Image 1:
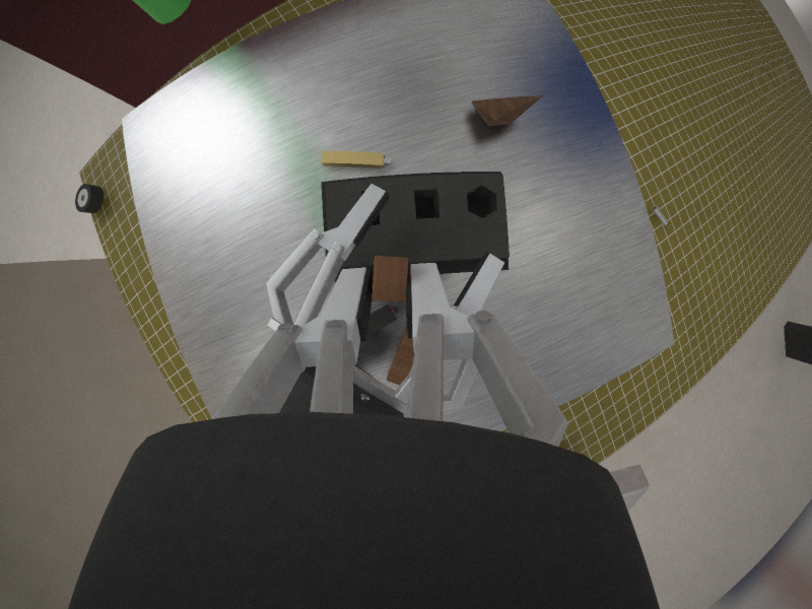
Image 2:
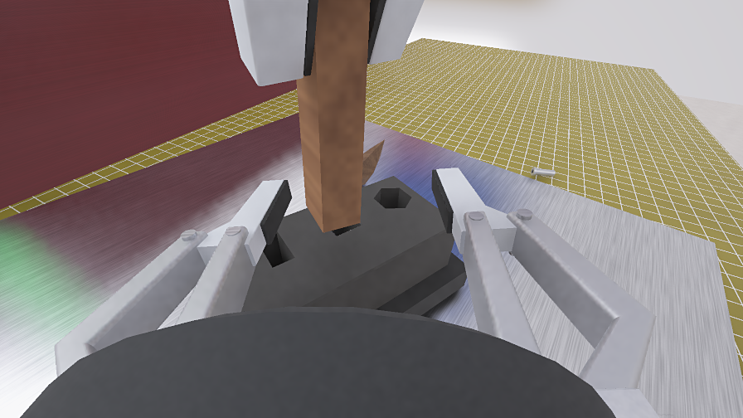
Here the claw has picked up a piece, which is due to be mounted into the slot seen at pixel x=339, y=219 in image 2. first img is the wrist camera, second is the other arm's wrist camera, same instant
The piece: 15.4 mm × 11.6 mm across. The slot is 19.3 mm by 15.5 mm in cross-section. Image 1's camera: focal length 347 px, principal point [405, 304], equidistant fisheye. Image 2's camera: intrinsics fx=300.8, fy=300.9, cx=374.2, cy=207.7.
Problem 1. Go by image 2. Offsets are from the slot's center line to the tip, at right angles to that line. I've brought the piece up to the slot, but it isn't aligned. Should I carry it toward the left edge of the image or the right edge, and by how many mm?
The right edge, 3 mm
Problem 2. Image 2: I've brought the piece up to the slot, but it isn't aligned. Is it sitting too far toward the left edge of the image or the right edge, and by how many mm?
The left edge, 3 mm
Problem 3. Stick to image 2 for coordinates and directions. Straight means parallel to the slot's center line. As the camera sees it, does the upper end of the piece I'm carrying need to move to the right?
No
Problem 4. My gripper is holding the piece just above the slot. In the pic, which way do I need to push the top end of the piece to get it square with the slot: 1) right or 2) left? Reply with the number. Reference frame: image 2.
2
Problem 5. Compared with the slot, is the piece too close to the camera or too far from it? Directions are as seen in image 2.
Too close
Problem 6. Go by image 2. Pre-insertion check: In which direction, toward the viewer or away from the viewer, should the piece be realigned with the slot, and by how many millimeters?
Away from the viewer, 54 mm
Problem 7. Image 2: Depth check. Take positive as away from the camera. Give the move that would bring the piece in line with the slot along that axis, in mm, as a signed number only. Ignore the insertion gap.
+54
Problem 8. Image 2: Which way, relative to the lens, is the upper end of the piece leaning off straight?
Away from the lens
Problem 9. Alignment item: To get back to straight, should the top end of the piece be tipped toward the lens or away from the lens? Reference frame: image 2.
The top end should be tipped 5° toward the lens.
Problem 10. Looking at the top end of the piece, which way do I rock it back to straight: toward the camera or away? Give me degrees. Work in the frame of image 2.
Toward the camera, 5°
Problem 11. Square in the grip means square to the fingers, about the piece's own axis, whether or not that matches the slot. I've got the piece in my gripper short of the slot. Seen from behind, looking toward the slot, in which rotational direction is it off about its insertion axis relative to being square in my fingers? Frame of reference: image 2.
Clockwise
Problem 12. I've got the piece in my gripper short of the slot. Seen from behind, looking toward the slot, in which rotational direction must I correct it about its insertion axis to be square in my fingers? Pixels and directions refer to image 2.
Counter-clockwise
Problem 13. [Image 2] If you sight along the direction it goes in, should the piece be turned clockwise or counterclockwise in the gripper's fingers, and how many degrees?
Counterclockwise, 7 degrees
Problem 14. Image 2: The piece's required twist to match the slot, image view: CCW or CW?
CCW
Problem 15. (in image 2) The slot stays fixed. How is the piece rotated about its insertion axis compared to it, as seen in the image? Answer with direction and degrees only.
clockwise 8 degrees
